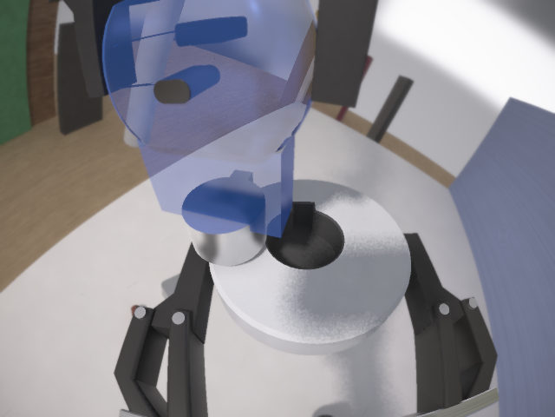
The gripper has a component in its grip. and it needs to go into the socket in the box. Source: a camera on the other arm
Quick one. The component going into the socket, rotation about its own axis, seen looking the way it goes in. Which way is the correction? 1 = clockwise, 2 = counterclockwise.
2

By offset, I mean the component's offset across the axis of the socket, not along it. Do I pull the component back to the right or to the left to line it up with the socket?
right

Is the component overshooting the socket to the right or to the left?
left

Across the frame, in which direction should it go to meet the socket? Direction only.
right
